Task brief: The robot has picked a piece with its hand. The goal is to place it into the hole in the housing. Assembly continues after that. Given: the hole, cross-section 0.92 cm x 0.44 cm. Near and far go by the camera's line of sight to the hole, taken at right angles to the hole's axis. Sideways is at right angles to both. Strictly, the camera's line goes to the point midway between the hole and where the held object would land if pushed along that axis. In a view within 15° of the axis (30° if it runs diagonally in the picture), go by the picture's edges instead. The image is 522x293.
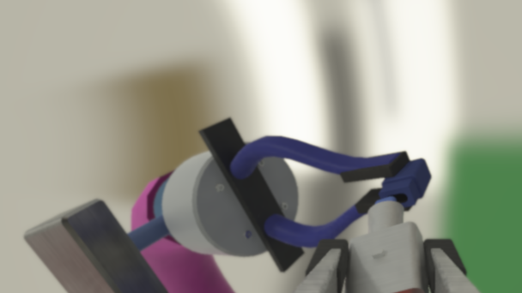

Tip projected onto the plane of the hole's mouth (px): [387, 198]
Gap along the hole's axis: 2.4 mm
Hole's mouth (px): [396, 199]
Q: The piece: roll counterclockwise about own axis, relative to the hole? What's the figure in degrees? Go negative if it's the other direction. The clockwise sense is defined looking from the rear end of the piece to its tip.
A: -2
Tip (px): [385, 201]
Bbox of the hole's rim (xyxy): [386, 193, 407, 204]
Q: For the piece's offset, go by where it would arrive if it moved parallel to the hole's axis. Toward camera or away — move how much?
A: 2.2 mm toward the camera.
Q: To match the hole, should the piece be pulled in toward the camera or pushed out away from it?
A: Pulled in
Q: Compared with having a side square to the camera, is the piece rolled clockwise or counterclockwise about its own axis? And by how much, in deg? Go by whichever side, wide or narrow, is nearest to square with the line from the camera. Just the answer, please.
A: 23 degrees counterclockwise
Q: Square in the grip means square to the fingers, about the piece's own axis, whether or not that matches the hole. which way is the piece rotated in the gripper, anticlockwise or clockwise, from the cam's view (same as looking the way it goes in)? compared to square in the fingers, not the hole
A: anticlockwise
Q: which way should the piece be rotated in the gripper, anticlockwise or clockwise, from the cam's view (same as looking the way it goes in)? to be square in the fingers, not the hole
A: clockwise
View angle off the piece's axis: 41 degrees
